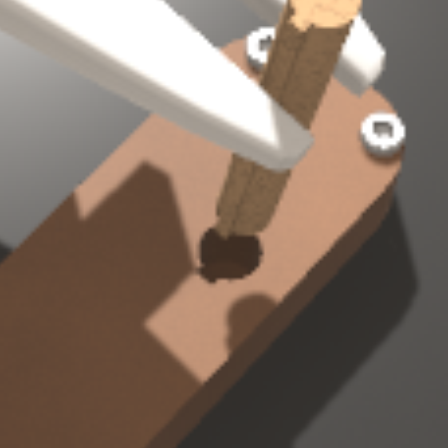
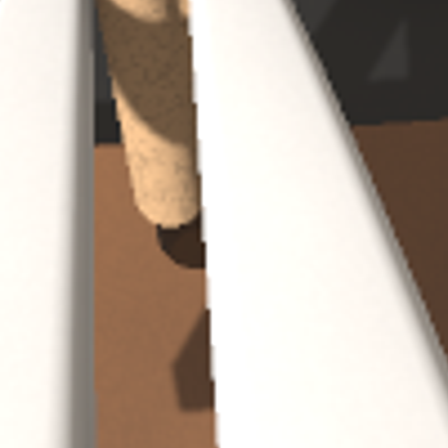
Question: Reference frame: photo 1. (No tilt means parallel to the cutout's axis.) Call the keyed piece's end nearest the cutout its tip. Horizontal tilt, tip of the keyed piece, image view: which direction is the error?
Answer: Left

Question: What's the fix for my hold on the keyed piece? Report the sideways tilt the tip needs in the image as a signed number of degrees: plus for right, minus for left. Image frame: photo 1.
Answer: 5°

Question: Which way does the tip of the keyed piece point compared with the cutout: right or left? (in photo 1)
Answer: Left

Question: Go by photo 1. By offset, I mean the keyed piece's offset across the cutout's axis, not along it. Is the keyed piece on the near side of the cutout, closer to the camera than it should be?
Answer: No

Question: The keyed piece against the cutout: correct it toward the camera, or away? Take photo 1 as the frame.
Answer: toward the camera

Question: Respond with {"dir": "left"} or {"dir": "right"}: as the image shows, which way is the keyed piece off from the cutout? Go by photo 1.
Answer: {"dir": "right"}

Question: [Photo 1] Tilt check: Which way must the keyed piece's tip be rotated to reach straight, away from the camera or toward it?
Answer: The tip must be rotated 4° toward the camera.

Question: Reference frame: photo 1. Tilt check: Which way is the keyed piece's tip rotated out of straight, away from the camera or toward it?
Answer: The tip is rotated 4° away from the camera.
